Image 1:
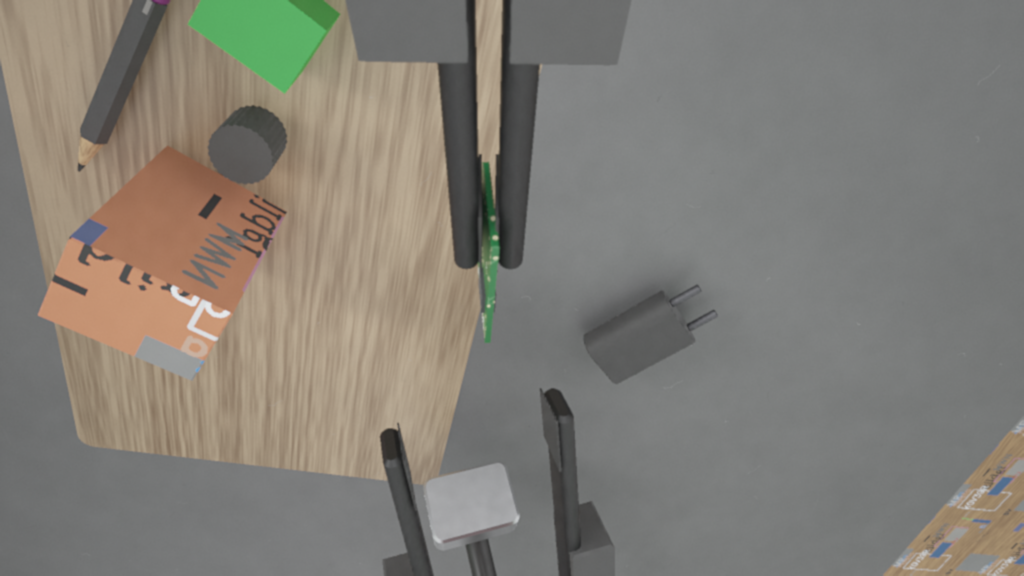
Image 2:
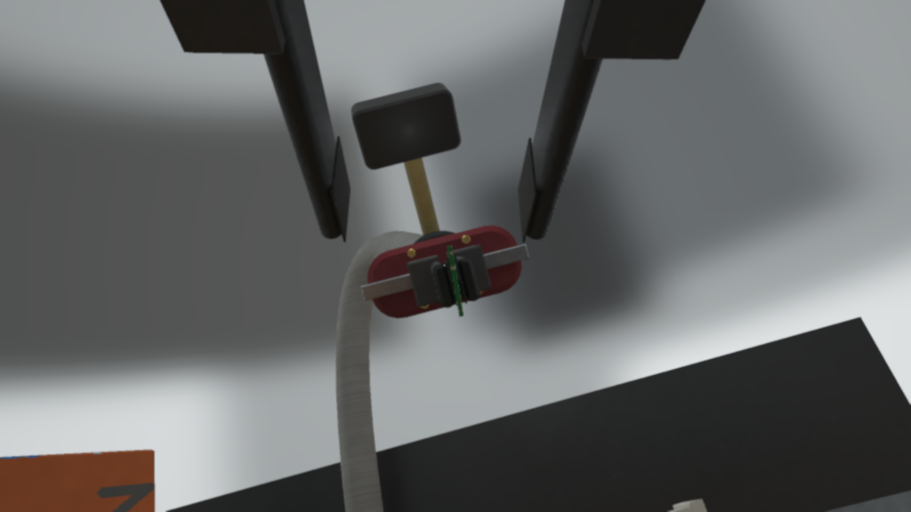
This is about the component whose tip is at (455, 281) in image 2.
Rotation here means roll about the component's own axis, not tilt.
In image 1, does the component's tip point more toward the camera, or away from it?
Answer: Away
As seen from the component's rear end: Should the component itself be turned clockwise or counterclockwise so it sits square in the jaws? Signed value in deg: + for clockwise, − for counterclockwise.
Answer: 5
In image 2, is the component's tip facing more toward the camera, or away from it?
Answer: Toward
